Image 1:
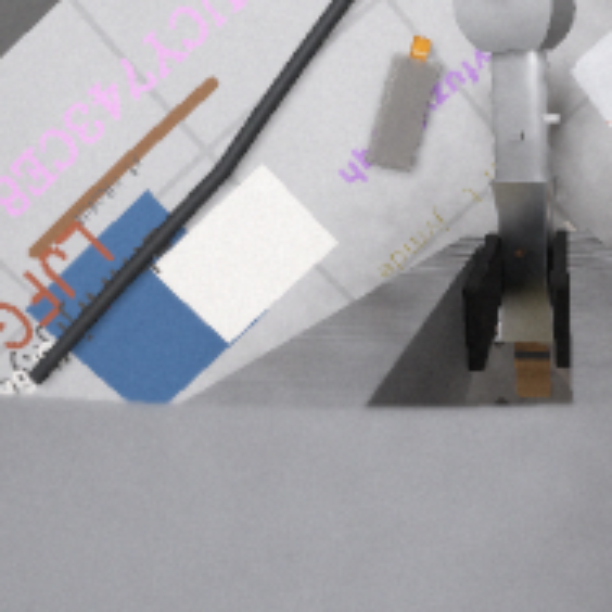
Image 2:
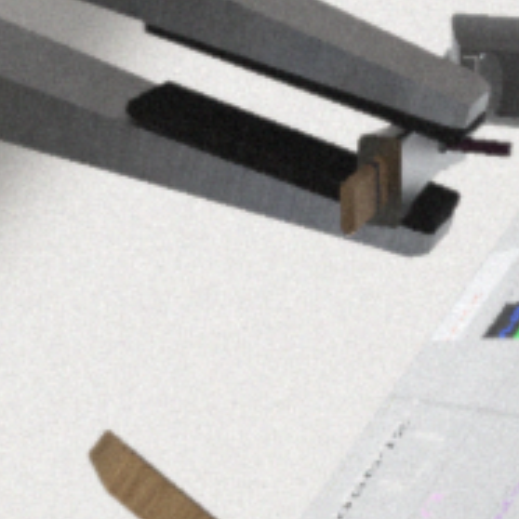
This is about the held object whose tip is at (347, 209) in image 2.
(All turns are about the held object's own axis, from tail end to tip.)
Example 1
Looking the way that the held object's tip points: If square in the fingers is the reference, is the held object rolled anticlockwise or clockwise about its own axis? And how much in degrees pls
clockwise, 14.7°
